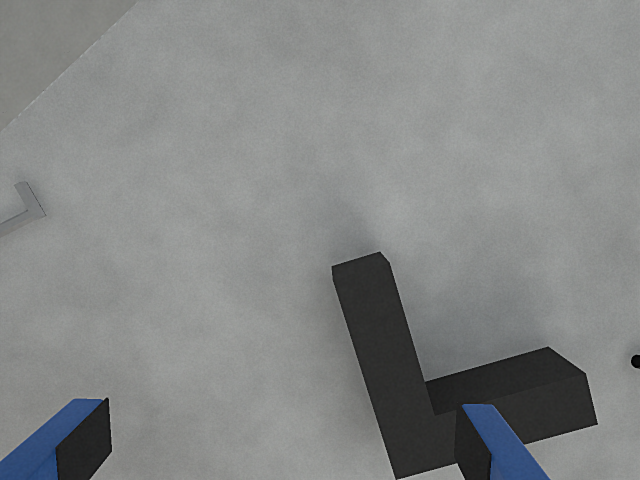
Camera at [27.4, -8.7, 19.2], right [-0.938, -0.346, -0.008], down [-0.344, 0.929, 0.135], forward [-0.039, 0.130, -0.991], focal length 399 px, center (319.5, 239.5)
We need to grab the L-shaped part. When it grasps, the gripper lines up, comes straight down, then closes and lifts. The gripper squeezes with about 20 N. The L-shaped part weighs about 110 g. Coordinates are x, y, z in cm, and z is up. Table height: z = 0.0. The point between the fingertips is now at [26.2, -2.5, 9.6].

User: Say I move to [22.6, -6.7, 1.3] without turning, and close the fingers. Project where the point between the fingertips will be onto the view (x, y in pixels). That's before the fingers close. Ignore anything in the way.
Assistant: [406, 263]

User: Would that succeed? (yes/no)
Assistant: yes
